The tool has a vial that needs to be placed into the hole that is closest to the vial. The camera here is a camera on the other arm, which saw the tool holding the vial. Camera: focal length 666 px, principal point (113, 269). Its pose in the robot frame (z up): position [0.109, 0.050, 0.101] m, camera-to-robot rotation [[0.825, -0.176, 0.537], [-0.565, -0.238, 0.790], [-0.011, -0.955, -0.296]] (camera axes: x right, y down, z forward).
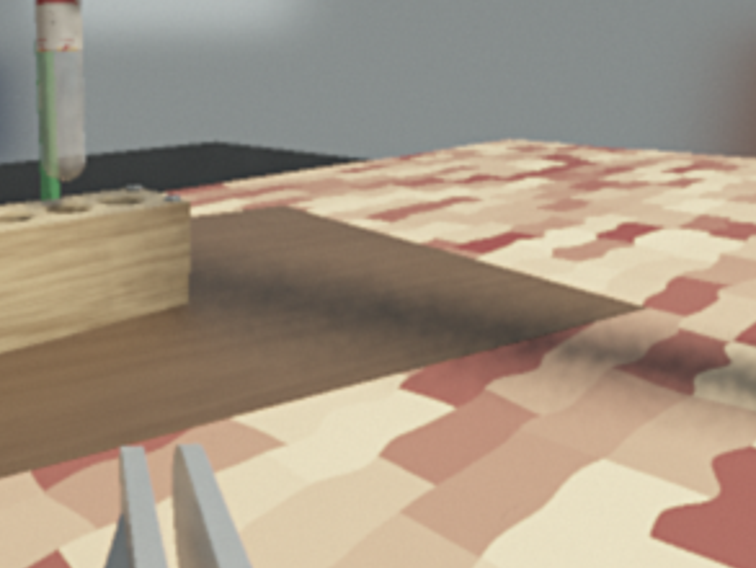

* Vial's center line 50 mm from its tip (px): (59, 48)
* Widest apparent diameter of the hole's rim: 45 px
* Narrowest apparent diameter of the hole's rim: 9 px

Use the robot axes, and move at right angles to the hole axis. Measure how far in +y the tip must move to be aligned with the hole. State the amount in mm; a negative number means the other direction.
-3

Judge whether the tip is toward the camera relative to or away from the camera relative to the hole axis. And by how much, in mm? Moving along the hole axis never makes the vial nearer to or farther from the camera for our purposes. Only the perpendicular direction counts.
Hard to tell from this view: somewhere between 1 mm toward and 20 mm away. I'd look again from closer, or from another side.
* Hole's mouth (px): (67, 208)
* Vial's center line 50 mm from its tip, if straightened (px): (59, 48)
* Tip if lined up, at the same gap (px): (66, 180)
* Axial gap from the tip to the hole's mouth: 11 mm

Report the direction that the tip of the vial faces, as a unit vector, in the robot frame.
[0.00, 0.00, -1.00]

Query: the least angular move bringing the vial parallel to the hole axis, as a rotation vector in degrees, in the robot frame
[0, 0, 0]
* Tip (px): (64, 179)
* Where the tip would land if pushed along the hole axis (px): (64, 206)

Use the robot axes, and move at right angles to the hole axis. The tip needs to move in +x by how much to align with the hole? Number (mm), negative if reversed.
-1
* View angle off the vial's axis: 80.6°
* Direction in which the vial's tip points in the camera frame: [0.01, 0.96, 0.30]
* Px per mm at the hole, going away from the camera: 0.5
